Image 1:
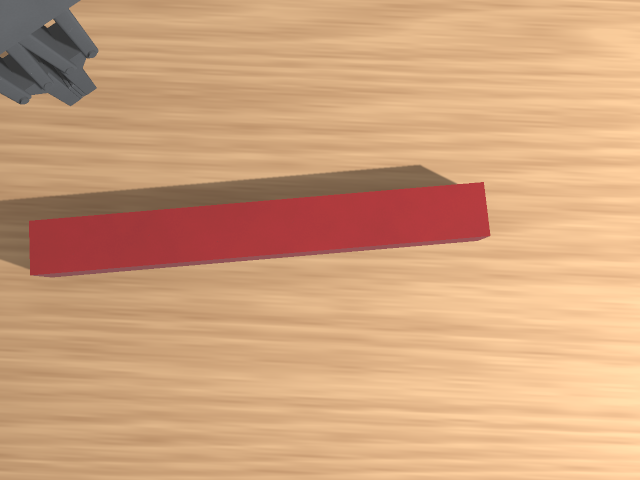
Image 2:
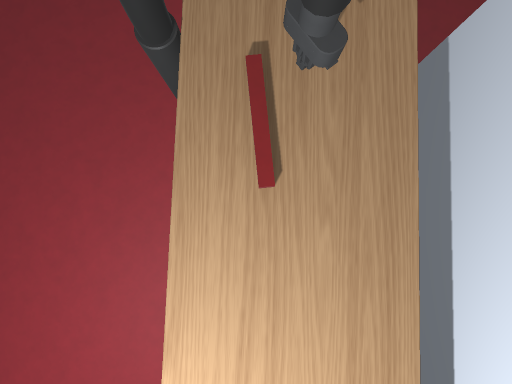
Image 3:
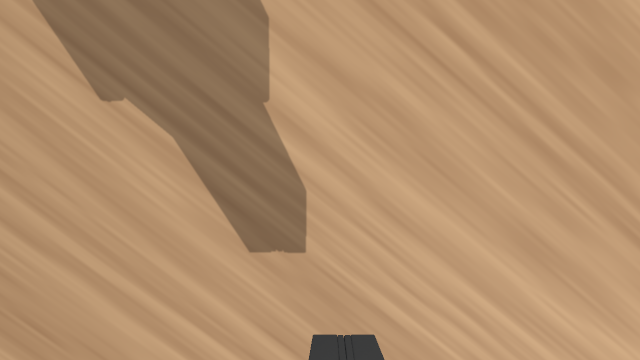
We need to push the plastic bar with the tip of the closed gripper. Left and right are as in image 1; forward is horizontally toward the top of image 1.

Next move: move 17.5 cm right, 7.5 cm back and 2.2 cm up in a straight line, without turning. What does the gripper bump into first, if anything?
Nothing
